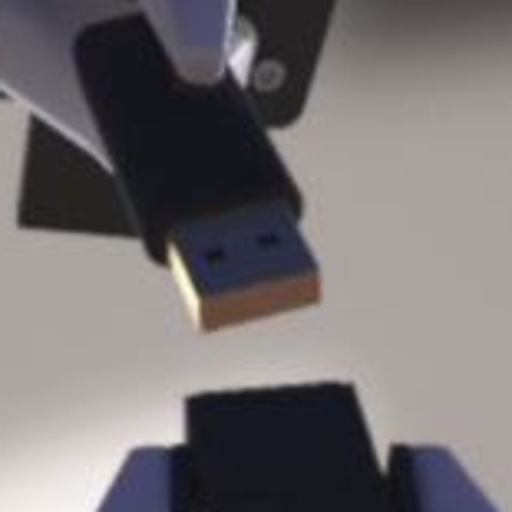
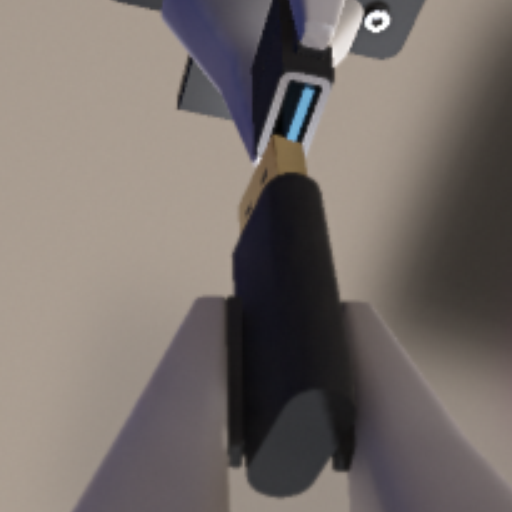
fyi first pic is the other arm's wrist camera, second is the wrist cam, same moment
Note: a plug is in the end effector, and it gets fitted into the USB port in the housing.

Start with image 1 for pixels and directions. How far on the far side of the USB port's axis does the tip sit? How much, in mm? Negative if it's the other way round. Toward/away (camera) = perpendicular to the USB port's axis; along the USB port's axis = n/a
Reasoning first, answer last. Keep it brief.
Image 1: tip at (260, 302), USB port at (265, 416)
Image 2: tip at (269, 176), USB port at (293, 119)
Let g be the gap along the axis, d the offset away from image 1's camera, and s the offset to the right in image 1
s ≈ 2.3 mm
In image 1 it looks 10.4 mm out along the axis: 0.7 g - 0.72 d + 0.01 s = 10.4
In image 2 it looks 7.0 mm out along the axis: 0.57 g + 0.47 d + 0.68 s = 7.0
Solving: g = 11.9 mm, d = -2.9 mm
Answer: -2.9

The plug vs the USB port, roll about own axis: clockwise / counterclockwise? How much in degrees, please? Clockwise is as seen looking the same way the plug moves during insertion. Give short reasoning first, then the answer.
Across its tip, its midline runs from (198, 318) to (322, 286)
Matched to the USB port, that would run from (198, 312) to (322, 292)
So it's rolled about 7° clockwise
Answer: Clockwise, 7°

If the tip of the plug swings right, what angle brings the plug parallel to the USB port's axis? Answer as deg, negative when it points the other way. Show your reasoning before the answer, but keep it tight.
Tip at (260, 302)
50 mm back along its center line: (137, 43)
If it were straight, that would be at (187, 39)
The difference has a component of 49.0 px left
At about 8.59 px/mm, that's 49.0 / 8.59 = 5.7 mm
Its tail end leans asin(5.7 / 50) = 7° that way, so its tip points right
Answer: -7

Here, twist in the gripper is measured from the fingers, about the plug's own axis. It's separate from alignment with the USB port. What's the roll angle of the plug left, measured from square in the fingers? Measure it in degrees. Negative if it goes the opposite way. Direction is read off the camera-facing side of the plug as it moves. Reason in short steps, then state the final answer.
Across its tip, its midline runs from (198, 318) to (322, 286)
Square in the fingers, that would run from (199, 301) to (320, 302)
So it's rolled about 19° left
Answer: 19

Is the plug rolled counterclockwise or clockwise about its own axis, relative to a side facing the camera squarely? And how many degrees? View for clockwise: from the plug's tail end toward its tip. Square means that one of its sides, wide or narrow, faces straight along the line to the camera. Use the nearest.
Counterclockwise, 15°

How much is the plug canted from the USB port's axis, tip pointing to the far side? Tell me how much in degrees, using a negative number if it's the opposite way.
2
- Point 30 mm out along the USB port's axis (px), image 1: (215, 221)
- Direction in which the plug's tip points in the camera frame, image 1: [0.24, 0.72, -0.65]
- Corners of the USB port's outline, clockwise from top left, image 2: (289, 78), (323, 86), (296, 158), (264, 151)
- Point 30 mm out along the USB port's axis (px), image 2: (303, 263)
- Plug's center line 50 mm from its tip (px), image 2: (299, 442)
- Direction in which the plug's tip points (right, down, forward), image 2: [0.01, -0.67, 0.74]
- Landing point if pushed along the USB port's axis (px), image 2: (267, 123)
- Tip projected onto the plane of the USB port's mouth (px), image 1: (284, 387)
